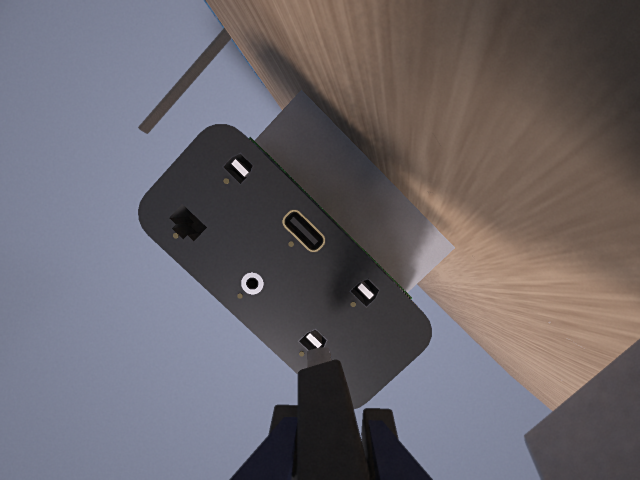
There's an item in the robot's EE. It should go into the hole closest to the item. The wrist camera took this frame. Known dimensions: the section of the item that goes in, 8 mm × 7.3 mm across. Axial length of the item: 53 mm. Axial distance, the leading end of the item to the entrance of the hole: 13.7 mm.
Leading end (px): (320, 357)
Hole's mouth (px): (313, 341)
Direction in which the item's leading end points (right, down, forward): [-0.08, -0.20, 0.98]
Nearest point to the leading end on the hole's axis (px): (312, 360)
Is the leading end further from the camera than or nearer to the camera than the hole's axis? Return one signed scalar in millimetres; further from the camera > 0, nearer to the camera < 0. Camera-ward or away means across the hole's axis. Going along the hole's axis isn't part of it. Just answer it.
-1.3
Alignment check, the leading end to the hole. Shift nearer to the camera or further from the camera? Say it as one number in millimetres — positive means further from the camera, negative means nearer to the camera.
1.3
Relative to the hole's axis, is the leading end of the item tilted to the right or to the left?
Left
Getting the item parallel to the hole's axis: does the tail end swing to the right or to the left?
Left
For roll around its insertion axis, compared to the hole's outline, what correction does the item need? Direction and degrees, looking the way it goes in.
Counterclockwise 29.4°
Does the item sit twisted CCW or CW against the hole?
It sits twisted 29.4° CW.
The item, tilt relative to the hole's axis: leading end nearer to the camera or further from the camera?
Nearer
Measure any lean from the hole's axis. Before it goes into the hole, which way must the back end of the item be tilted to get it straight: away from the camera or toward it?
The back end must be tilted 4.7° toward the camera.
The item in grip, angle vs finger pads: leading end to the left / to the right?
Left
